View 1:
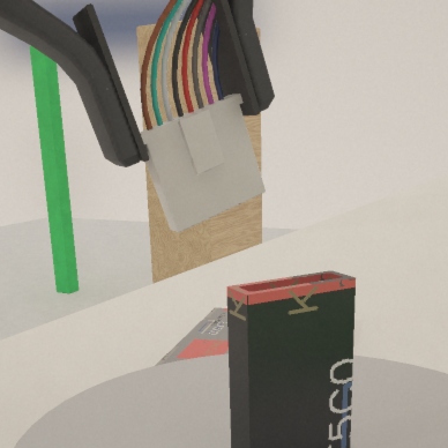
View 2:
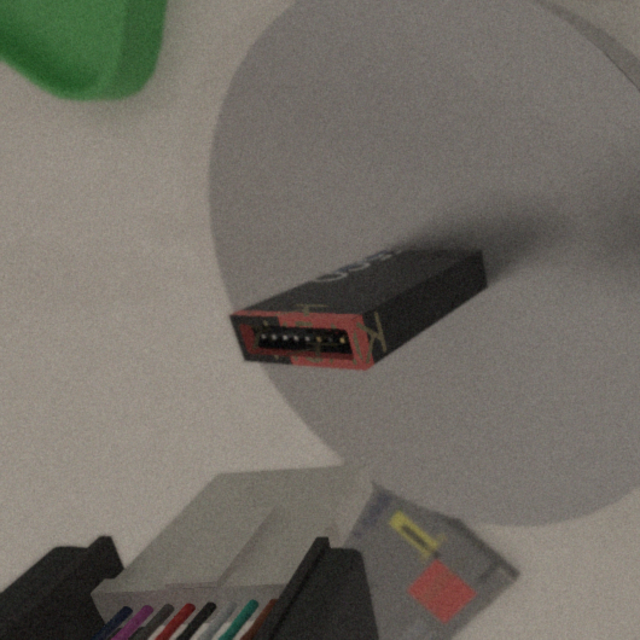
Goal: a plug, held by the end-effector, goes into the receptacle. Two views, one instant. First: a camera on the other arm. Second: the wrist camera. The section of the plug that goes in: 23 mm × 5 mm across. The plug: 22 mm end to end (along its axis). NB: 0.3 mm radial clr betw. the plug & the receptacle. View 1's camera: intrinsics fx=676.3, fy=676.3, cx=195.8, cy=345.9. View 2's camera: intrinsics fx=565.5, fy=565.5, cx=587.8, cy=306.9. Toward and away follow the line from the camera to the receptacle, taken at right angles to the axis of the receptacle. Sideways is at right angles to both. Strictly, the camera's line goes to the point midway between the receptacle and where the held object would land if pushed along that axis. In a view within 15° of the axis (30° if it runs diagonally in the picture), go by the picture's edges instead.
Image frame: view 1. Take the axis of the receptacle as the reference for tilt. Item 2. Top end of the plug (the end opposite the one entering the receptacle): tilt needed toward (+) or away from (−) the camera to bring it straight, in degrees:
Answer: -8°

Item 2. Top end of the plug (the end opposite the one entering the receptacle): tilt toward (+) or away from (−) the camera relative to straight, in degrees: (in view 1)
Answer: 8°

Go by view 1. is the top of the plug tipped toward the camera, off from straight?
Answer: yes

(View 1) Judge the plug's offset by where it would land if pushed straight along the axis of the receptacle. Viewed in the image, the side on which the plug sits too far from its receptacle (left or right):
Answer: Left

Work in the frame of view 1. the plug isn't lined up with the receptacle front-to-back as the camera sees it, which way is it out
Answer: back, away from the camera

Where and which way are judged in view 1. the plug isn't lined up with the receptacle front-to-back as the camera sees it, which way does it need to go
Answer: forward, toward the camera

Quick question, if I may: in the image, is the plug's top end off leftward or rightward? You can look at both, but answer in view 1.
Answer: It is off 16° leftward.
